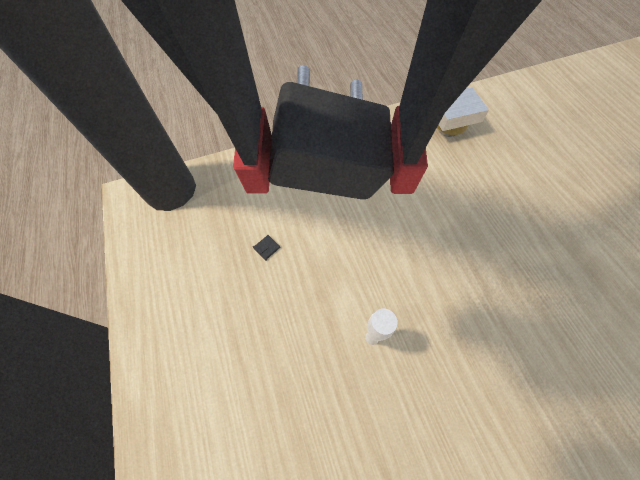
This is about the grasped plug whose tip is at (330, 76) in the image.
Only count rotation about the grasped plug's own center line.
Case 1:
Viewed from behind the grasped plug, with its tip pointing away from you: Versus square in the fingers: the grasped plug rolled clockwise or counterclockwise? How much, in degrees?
18 degrees clockwise
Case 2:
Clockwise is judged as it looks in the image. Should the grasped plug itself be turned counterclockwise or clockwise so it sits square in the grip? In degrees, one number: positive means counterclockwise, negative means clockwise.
+18
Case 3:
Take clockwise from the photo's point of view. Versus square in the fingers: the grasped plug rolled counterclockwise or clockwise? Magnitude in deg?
18 degrees clockwise
